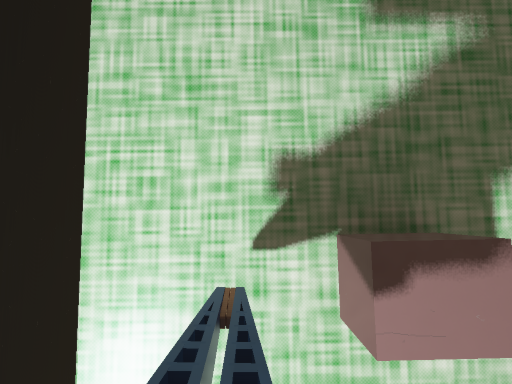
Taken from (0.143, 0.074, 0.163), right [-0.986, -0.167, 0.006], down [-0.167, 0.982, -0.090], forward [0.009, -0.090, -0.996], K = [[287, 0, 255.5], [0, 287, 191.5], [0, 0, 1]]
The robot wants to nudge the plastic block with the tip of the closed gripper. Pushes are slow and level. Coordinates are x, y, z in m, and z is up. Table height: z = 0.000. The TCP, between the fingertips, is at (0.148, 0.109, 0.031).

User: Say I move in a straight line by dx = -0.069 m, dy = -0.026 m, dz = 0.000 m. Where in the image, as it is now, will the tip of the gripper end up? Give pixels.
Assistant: (389, 260)

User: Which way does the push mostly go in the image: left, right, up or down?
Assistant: right

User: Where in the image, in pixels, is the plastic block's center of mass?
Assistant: (412, 284)

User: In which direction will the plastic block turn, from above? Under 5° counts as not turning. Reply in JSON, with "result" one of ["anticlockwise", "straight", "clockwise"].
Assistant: {"result": "clockwise"}

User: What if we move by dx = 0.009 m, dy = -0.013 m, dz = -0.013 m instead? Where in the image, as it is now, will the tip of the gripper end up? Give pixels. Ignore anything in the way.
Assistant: (220, 256)

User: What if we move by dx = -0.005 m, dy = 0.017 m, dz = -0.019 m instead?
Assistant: (237, 318)

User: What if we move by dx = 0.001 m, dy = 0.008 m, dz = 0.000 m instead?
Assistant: (225, 309)

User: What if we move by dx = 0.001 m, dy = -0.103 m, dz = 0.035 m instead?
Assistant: (269, 25)

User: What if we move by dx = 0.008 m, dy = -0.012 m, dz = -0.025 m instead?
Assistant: (222, 255)

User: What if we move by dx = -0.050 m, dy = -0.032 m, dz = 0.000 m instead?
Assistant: (350, 239)
